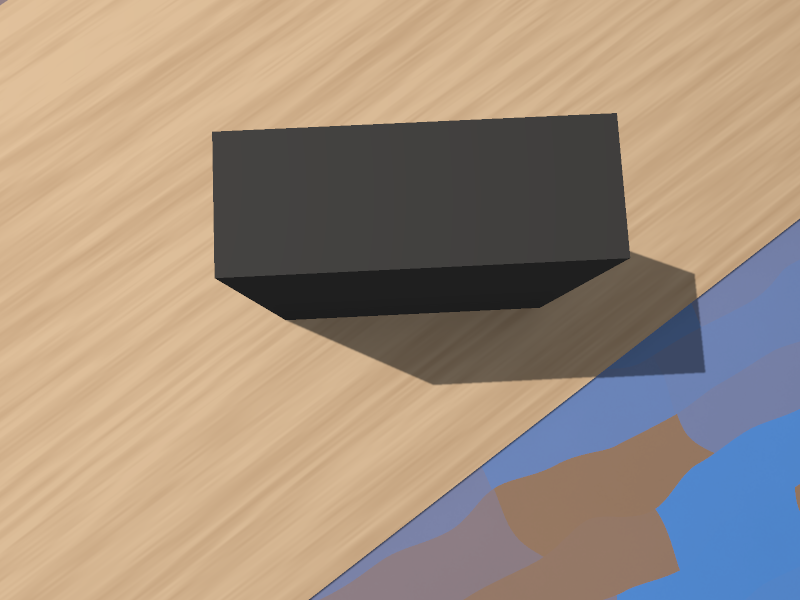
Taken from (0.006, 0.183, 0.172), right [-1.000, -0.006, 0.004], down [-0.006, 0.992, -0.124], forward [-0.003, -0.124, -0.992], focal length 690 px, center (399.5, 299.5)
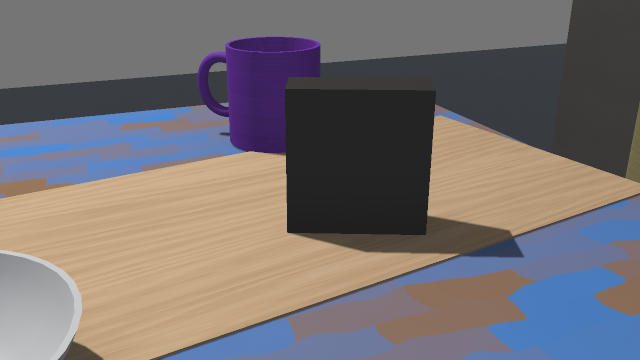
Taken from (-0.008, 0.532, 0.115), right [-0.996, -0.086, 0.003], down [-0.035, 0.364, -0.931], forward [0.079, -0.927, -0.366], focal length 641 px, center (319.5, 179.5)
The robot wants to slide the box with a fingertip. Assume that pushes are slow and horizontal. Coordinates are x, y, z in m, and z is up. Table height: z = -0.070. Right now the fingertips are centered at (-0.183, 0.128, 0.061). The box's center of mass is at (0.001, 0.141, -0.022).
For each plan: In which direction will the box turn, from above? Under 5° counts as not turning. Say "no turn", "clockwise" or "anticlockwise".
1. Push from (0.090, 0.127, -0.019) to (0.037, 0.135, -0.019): no turn
